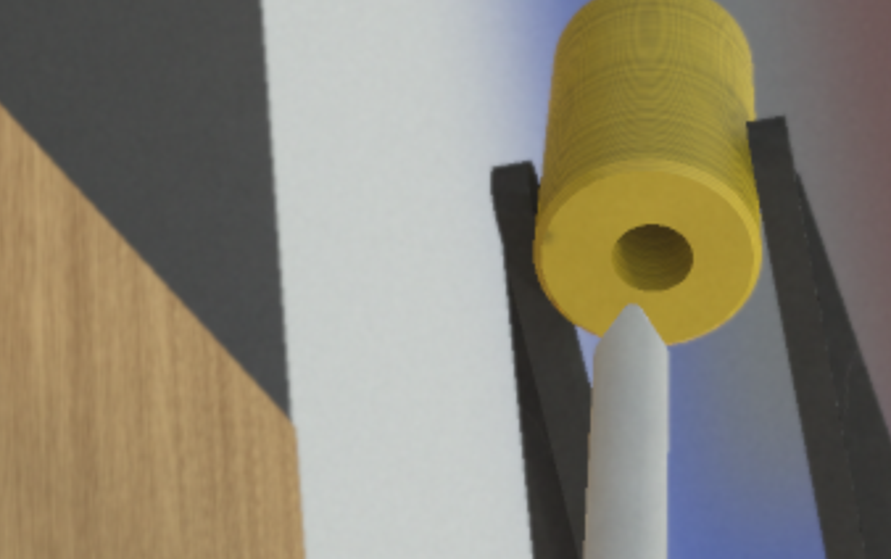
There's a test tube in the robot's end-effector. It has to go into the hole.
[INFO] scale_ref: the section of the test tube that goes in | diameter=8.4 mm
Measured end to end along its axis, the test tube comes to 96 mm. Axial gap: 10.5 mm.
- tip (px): [632, 310]
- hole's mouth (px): [652, 258]
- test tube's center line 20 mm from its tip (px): [628, 434]
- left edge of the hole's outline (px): [611, 257]
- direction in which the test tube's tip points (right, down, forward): [0.01, -0.68, 0.73]
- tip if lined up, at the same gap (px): [651, 310]
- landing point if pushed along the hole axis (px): [634, 258]
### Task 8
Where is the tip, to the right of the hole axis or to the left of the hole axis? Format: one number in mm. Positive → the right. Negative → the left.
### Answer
-2.1
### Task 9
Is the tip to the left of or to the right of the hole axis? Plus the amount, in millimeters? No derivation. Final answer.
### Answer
2.1 mm left
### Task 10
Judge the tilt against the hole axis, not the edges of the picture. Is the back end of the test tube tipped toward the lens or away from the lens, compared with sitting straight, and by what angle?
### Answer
Away from the lens, 6°
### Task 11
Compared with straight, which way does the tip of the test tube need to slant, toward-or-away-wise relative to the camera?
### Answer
Away from the camera
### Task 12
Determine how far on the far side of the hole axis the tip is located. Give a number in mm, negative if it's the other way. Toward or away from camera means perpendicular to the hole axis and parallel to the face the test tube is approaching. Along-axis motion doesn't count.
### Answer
0.1
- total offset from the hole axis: 2.2 mm
